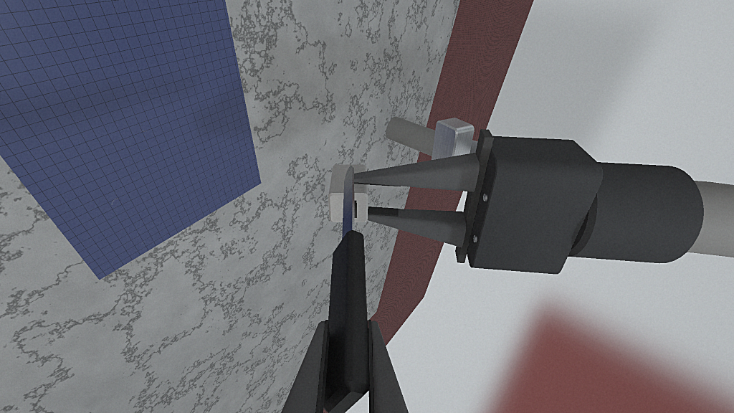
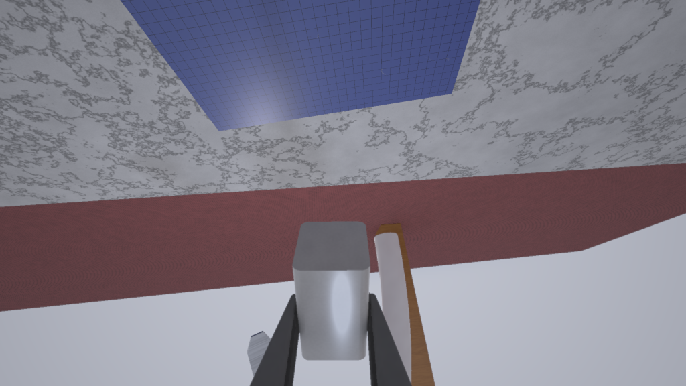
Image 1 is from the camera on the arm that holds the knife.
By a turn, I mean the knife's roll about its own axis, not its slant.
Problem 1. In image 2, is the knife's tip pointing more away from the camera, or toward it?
Toward

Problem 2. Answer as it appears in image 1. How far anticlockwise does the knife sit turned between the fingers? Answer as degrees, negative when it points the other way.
-28.8

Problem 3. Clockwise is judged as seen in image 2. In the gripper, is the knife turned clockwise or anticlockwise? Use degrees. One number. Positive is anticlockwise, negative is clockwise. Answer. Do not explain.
28.8

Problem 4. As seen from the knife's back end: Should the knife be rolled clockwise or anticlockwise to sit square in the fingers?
Anticlockwise
